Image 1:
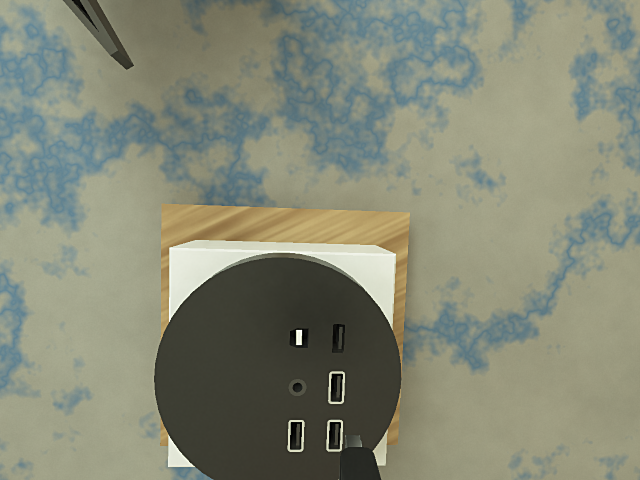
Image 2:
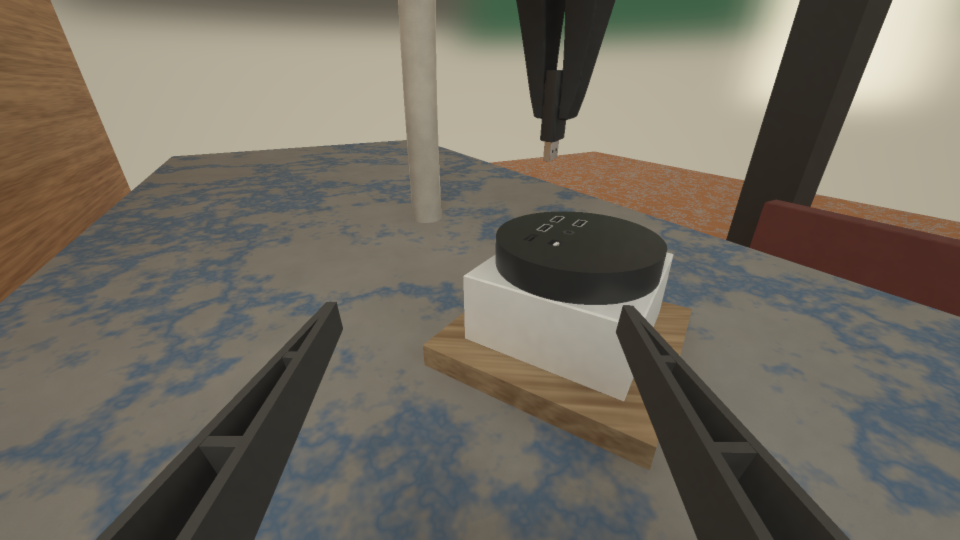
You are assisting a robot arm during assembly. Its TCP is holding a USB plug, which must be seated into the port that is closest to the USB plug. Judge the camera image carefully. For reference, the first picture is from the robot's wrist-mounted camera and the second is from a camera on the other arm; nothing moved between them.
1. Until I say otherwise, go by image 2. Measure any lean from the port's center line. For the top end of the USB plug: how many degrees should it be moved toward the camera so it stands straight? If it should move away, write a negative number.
-4°
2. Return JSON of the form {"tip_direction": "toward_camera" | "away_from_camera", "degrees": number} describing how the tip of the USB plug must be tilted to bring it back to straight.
{"tip_direction": "toward_camera", "degrees": 4}
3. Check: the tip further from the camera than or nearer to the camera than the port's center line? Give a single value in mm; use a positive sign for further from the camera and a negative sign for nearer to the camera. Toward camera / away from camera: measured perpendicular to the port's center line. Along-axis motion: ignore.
0
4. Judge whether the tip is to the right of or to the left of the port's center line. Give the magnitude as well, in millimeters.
0 mm
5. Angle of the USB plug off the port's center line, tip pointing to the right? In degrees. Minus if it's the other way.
-1
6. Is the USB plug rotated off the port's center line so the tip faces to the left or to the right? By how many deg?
Left, 1°
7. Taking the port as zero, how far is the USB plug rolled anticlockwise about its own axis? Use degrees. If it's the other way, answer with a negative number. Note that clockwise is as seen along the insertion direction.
0
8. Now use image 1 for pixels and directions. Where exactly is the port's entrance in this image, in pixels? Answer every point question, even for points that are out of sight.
(336, 387)
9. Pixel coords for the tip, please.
(351, 453)
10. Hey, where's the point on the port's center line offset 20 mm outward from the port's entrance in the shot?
(342, 412)
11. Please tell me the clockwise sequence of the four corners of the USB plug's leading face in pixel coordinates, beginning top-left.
(345, 434), (360, 434), (358, 472), (343, 472)
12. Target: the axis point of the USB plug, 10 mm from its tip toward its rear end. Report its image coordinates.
(355, 474)
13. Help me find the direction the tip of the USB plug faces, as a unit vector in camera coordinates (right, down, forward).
[-0.02, -0.03, 1.00]
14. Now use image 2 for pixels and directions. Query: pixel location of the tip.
(550, 159)
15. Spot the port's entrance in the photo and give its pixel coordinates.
(544, 227)
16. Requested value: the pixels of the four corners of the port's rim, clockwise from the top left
(537, 229), (545, 224), (552, 225), (544, 231)
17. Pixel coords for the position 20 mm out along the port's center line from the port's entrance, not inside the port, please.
(547, 198)
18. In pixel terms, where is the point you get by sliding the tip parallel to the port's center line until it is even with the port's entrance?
(544, 227)
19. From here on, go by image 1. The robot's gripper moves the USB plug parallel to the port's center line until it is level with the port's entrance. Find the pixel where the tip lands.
(336, 387)
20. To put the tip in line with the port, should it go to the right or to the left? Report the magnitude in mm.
0 mm
